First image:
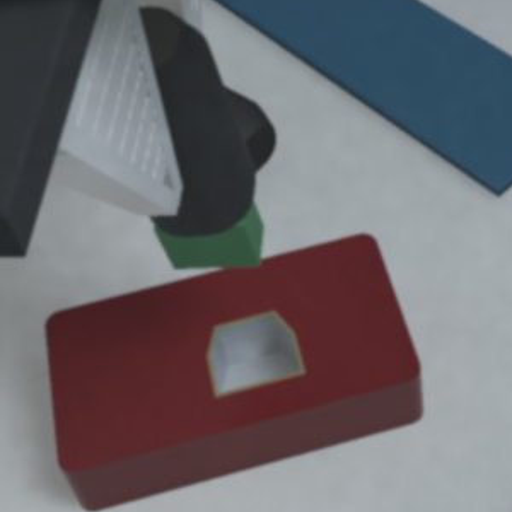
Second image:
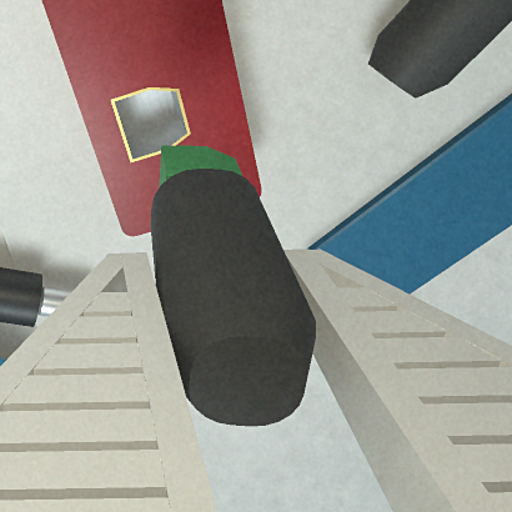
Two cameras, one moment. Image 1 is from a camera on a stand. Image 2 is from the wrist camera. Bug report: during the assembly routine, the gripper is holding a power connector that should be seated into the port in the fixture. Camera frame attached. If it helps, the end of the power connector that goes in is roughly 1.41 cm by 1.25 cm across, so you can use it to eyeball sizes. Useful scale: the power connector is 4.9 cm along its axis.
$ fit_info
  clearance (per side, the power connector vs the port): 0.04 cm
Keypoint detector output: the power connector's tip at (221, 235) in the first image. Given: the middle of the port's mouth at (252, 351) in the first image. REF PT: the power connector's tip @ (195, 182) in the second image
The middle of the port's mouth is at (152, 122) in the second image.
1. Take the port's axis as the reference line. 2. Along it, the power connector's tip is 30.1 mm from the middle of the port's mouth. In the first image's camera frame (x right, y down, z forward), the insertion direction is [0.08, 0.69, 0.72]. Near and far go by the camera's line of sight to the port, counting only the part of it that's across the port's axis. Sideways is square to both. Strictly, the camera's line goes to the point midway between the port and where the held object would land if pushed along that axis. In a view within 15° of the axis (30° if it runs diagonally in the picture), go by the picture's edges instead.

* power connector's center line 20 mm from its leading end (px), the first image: (190, 165)
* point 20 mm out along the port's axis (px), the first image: (236, 285)
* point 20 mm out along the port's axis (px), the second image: (168, 163)
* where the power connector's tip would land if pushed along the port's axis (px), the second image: (165, 116)
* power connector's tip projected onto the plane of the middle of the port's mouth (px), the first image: (247, 338)
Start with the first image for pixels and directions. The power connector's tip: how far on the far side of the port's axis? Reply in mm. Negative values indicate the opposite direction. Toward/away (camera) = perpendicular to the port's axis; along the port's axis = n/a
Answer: 2.9
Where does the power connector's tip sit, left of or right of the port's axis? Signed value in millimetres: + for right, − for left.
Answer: -0.3
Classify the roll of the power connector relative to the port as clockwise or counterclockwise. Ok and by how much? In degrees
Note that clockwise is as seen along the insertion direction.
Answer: clockwise, 17.9°
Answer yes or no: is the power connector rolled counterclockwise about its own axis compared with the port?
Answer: no
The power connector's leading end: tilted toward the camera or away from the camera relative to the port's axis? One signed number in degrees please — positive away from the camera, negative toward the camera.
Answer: 5.0
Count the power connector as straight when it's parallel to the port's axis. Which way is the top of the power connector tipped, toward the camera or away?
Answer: toward
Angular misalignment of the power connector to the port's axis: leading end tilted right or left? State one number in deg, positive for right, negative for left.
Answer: 5.5
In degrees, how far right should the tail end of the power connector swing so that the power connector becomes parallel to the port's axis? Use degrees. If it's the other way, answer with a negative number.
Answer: 5.5
